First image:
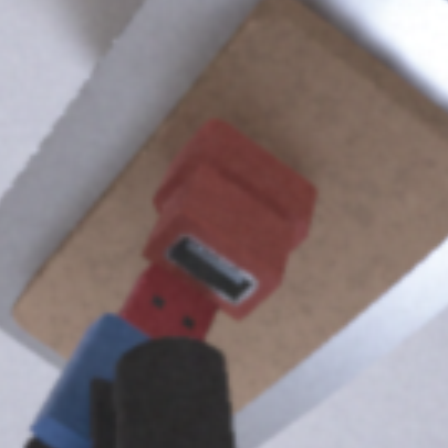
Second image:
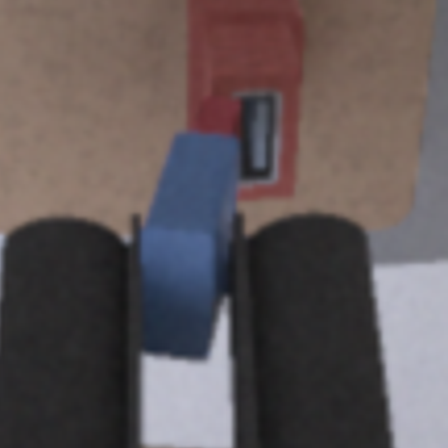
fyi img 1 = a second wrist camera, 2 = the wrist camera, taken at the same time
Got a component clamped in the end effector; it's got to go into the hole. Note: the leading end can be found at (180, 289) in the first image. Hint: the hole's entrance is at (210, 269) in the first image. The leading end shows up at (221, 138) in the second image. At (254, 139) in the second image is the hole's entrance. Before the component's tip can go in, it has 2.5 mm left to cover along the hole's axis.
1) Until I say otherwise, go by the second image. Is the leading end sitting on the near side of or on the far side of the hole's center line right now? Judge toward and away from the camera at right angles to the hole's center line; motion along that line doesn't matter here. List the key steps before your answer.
The second image: leading end at (221, 138), hole at (254, 139)
The first image: leading end at (180, 289), hole at (210, 269)
Let g be the gap along the axis, d the offset away from the second image's camera, and s the offset to the right in the second image
s ≈ -4.0 mm
In the second image it looks -0.7 mm out along the axis: 0.54 g + 0.84 d + 0.02 s = -0.7
In the first image it looks -3.0 mm across the axis (right is positive): 0.98 d + 0.19 s = -3.0
Solving: g = 2.4 mm, d = -2.3 mm
Answer: near side
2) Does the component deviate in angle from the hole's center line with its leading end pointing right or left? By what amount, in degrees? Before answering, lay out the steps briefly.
Leading end at (221, 138)
30 mm back along its center line: (176, 296)
If it were straight, that would be at (239, 298)
The difference has a component of 61.6 px left
At about 10.14 px/mm, that's 61.6 / 10.14 = 6.1 mm
Its tail end leans asin(6.1 / 30) = 12° that way, so its leading end points right
Answer: right, 12°
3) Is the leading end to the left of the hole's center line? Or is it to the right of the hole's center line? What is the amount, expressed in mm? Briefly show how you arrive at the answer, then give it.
Leading end at (221, 138), hole at (254, 139)
Gap along the axis ≈ 2.5 mm
Pushed straight in, it lands at (219, 128)
Its miss has a component of 32.5 px left
Scale that way ≈ 8.19 px/mm
Offset = 32.5 / 8.19 = 4.0 mm
Answer: left, 4.0 mm
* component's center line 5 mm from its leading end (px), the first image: (167, 314)
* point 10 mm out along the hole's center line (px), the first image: (193, 314)
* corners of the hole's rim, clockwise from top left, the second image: (235, 95), (276, 94), (272, 180), (232, 181)
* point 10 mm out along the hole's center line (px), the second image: (261, 185)
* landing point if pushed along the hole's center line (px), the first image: (184, 278)
